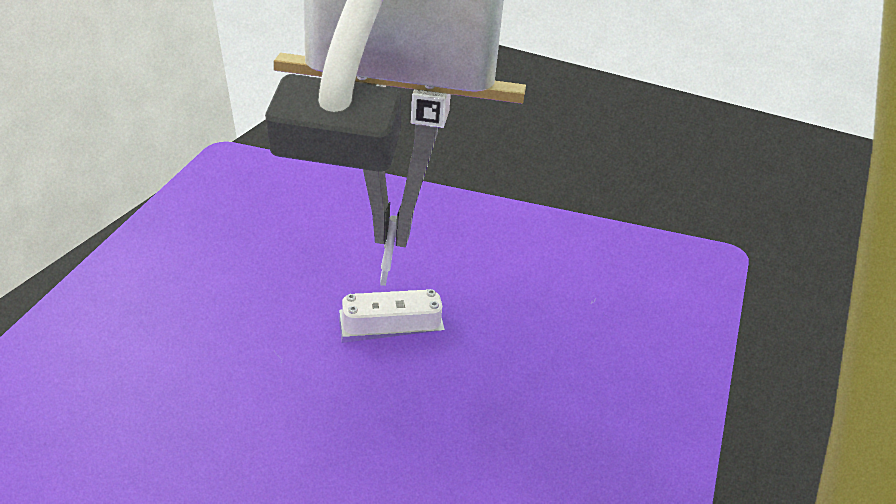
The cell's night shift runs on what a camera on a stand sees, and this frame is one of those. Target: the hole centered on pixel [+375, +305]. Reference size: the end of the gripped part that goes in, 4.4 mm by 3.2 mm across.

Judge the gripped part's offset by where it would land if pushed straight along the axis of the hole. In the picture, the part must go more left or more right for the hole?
More left
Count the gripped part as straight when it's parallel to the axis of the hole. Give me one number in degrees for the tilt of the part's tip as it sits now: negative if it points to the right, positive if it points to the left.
+7°
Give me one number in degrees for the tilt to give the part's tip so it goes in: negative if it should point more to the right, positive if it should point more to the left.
-7°
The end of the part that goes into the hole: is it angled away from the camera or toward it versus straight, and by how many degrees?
Toward the camera, 9°
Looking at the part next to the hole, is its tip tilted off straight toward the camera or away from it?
Its tip is tilted off toward the camera.
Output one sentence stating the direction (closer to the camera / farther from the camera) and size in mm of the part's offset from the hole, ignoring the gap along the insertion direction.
The part is 5.6 mm closer to the camera.
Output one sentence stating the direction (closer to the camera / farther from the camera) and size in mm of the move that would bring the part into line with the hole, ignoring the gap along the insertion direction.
Move it 5.6 mm farther from the camera.
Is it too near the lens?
Yes
